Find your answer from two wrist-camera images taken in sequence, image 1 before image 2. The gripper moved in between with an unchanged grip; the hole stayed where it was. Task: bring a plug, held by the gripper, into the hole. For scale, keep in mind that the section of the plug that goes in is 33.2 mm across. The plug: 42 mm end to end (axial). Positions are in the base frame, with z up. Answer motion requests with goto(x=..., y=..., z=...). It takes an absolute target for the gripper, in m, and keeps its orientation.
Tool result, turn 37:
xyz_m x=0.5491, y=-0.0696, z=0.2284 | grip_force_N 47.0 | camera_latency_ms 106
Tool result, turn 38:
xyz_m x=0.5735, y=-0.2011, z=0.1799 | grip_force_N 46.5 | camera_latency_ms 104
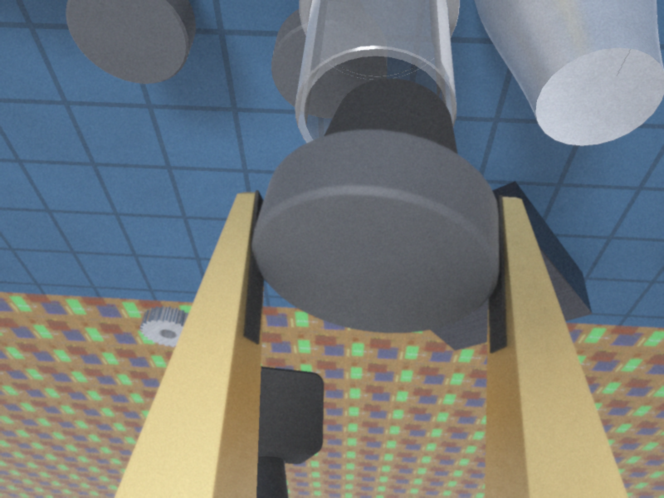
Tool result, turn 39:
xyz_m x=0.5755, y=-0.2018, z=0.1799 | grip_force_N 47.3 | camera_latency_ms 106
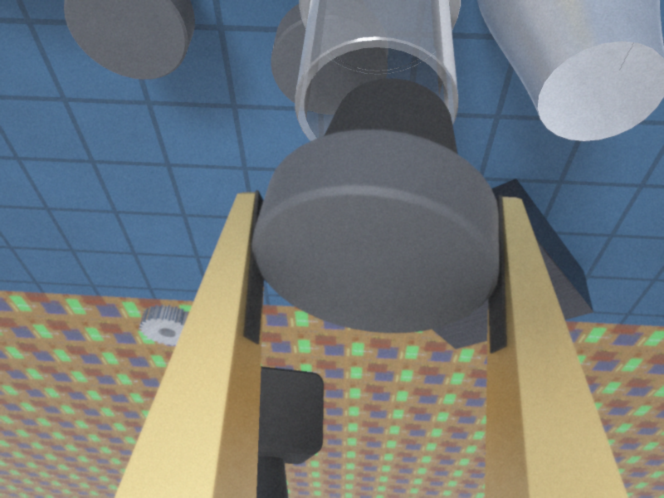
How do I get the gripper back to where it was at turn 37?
goto(x=0.5491, y=-0.0696, z=0.2284)
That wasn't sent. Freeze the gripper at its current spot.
goto(x=0.5755, y=-0.2018, z=0.1799)
